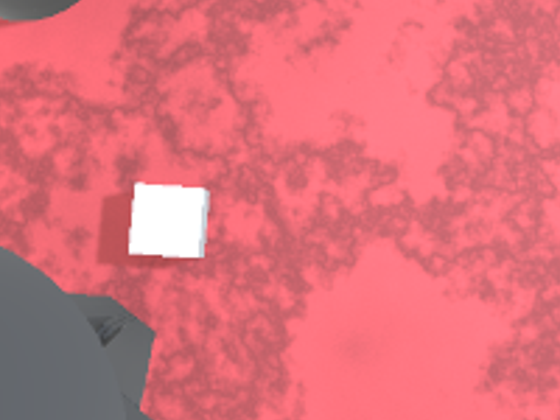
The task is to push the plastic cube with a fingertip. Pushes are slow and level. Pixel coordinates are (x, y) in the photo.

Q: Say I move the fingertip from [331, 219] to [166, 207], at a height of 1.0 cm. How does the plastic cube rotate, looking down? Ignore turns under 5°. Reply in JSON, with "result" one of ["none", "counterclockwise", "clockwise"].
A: {"result": "counterclockwise"}

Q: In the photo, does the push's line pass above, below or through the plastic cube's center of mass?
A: Above it

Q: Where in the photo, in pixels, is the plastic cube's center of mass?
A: [170, 221]

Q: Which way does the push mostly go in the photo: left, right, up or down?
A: left
